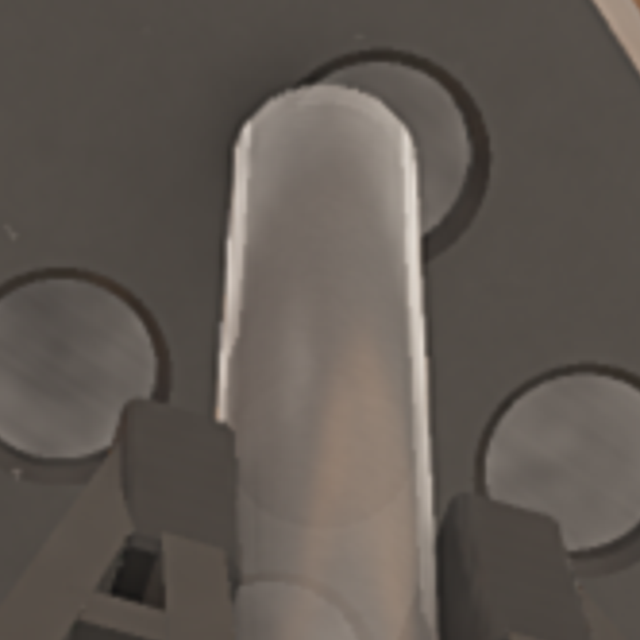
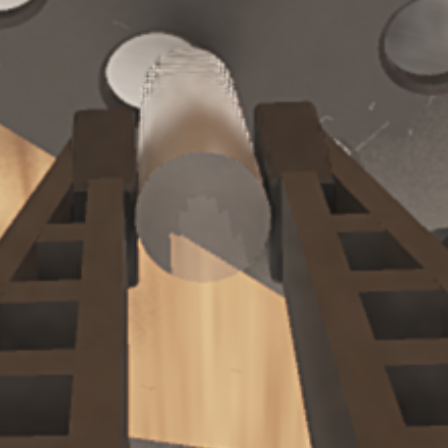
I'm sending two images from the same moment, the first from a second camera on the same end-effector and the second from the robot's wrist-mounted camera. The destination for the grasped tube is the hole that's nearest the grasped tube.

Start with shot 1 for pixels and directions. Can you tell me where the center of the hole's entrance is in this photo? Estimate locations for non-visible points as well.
(377,162)

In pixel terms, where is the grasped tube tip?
(324,160)

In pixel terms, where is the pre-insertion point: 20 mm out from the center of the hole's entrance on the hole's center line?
(416,211)

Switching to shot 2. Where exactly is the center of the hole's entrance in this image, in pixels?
(156,81)

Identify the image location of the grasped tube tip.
(187,91)

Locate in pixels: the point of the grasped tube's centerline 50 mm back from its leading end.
(199,188)

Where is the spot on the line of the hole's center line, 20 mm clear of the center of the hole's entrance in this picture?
(160,167)

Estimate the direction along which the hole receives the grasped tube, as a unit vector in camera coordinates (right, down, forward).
[0.03, -0.49, 0.87]

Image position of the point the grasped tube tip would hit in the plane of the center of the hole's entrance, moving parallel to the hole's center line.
(186,77)

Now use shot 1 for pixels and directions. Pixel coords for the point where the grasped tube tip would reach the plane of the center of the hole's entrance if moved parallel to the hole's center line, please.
(319,152)

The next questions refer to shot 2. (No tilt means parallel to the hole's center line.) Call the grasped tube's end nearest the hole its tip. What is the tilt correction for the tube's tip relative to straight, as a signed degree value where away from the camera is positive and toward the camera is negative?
-20.3°

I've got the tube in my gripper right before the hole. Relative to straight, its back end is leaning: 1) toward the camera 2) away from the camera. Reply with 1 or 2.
1

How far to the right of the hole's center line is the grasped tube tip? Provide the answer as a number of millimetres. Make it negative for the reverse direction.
3.9

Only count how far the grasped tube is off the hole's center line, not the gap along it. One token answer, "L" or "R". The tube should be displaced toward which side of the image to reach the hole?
L

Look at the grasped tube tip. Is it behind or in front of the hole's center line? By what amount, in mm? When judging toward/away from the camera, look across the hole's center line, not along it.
In front, 0.3 mm

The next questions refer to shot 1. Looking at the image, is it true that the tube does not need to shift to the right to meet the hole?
No

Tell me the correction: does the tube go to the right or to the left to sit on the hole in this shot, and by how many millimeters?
To the right, 3.9 millimeters
